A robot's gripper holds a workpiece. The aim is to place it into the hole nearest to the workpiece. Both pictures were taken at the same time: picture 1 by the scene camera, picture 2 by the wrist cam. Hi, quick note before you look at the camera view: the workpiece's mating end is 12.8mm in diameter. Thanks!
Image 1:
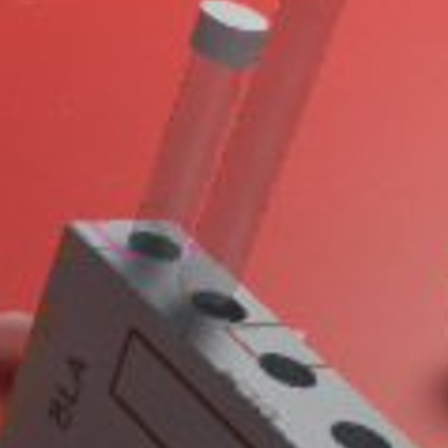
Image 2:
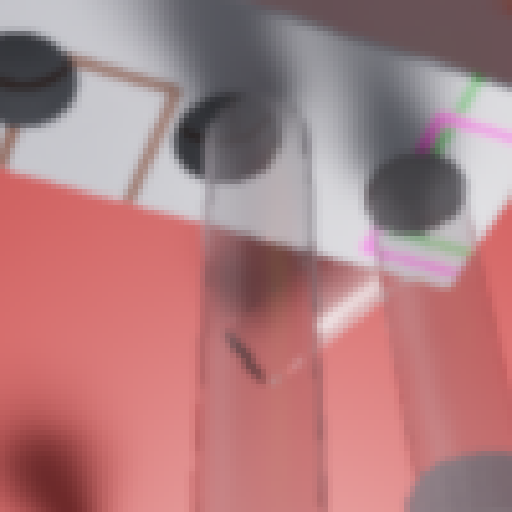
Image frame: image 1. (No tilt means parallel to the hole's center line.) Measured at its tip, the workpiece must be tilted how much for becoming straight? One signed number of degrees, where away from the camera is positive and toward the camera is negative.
-10°
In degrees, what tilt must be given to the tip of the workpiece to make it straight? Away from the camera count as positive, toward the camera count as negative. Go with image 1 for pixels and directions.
-10°
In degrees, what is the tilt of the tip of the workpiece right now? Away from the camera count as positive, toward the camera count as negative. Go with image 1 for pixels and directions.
+10°
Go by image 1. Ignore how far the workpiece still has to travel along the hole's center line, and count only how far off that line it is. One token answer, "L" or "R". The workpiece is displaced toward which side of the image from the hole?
L
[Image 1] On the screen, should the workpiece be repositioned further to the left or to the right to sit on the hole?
It should be repositioned further to the right.
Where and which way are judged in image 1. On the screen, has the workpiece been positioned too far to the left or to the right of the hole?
It has been positioned too far to the left.
